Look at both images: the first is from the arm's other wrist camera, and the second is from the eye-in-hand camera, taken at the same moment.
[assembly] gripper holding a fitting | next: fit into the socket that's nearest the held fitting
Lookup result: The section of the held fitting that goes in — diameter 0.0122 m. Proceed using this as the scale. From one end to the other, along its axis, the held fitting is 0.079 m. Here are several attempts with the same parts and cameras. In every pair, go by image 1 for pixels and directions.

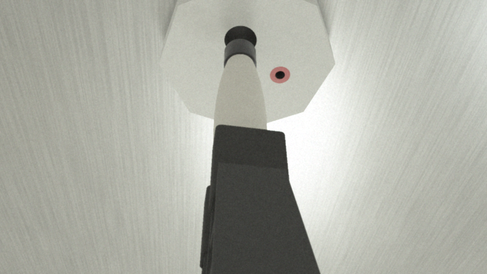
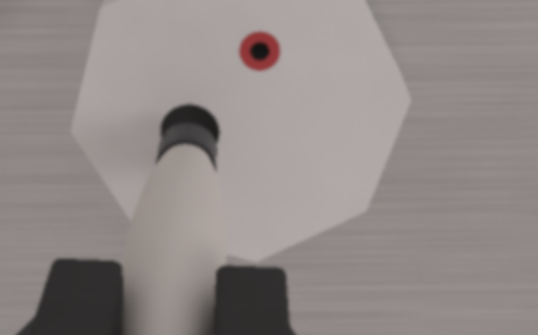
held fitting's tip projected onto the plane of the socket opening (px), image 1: (240, 40)

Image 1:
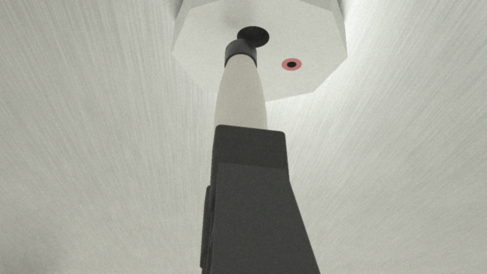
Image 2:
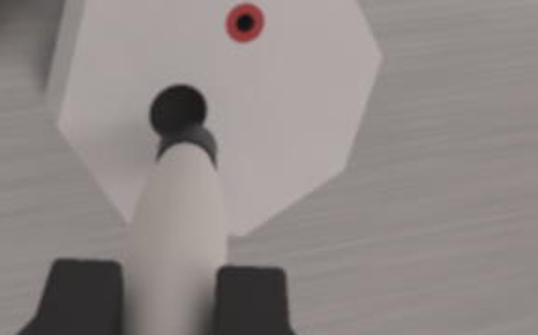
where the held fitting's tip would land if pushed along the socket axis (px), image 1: (241, 35)

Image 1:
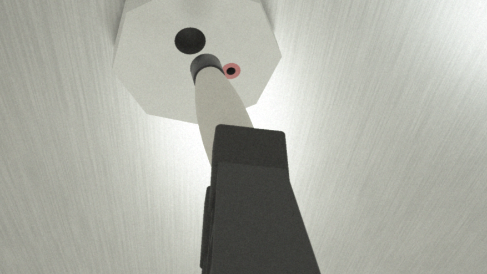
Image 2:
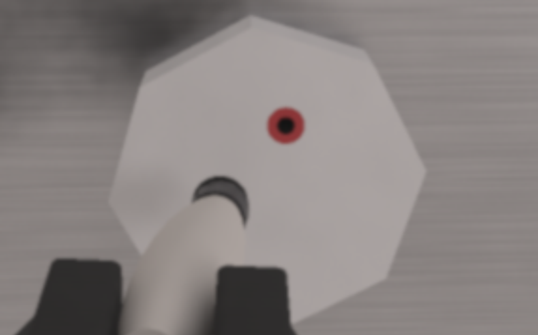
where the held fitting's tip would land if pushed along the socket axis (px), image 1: (201, 42)

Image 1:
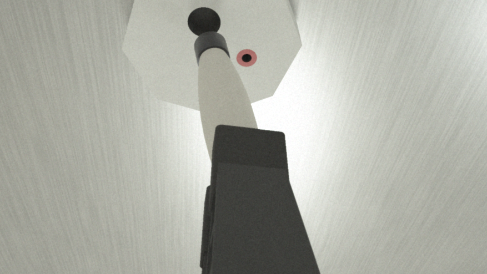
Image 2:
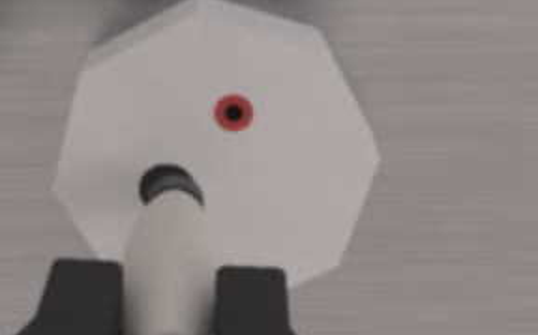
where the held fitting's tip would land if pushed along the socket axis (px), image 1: (210, 28)
